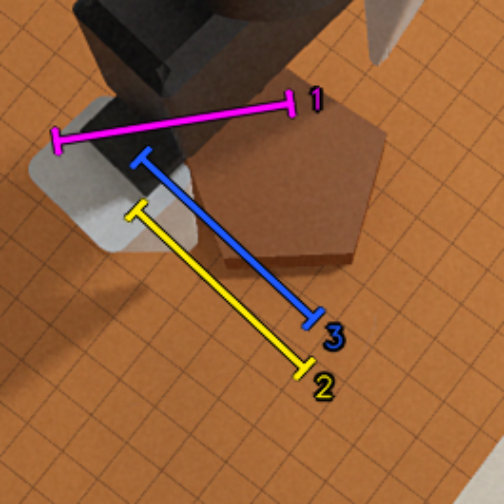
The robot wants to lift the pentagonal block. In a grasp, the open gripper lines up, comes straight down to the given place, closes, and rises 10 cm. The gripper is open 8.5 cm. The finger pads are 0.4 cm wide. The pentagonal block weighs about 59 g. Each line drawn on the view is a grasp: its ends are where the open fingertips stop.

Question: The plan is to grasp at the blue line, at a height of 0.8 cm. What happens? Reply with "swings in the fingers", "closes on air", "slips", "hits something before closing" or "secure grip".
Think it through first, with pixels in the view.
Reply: Open fingertips: (141, 157) and (313, 318)
Way in: clear.
The fingers overlap it by 1.1 cm from their tips.
They meet a corner or a slope.
That's too steep for friction to hold.
Answer: slips
